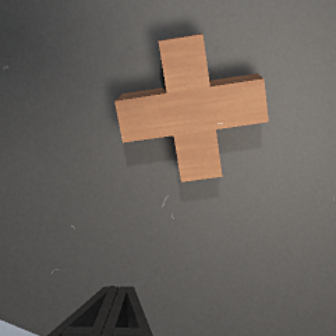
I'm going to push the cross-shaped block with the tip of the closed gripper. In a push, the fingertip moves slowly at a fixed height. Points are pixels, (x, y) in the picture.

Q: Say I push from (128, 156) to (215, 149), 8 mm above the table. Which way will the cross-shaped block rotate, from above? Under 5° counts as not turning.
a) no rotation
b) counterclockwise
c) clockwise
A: b

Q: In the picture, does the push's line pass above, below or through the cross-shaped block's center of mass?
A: Below it

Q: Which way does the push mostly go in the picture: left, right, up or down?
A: right
